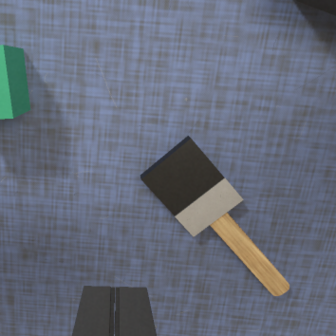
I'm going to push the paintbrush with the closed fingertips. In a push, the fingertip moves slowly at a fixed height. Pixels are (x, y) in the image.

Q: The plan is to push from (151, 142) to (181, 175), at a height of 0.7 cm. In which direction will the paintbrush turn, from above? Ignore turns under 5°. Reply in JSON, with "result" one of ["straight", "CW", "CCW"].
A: {"result": "straight"}
